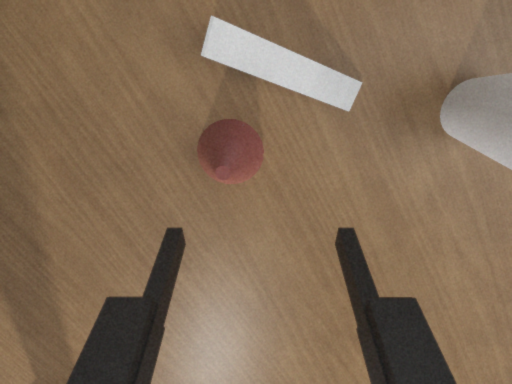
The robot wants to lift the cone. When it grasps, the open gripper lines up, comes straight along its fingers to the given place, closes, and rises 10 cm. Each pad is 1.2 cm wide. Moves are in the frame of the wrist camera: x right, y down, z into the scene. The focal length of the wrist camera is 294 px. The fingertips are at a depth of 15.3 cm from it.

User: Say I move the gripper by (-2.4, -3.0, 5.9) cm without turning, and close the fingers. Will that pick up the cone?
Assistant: No
